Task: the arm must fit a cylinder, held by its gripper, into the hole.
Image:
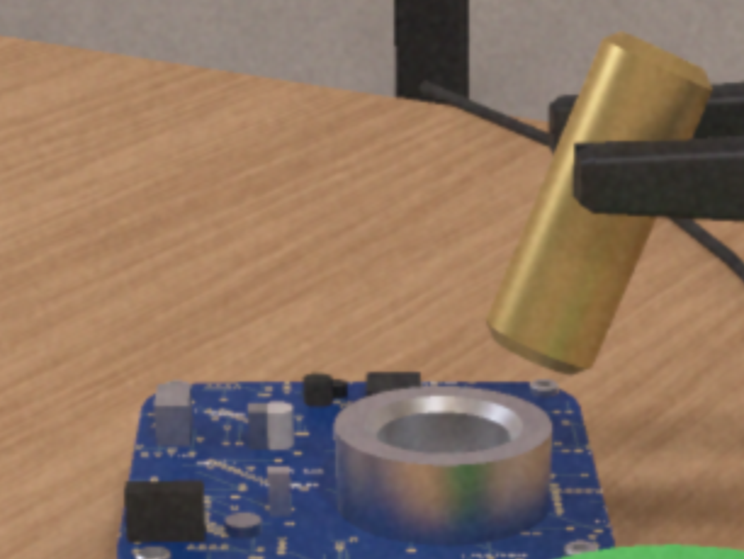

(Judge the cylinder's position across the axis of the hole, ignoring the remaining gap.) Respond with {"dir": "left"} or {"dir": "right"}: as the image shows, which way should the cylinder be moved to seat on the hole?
{"dir": "left"}
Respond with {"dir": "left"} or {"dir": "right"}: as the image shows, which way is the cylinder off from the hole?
{"dir": "right"}
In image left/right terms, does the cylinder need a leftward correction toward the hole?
Yes
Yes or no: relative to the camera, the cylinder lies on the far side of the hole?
No
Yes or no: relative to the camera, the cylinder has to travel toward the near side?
No
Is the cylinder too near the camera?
Yes
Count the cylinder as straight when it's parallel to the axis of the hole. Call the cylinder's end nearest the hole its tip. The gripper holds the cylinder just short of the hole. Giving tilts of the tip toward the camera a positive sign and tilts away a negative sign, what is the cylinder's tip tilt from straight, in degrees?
+10°
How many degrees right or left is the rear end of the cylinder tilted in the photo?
22° right.
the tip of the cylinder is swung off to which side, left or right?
left
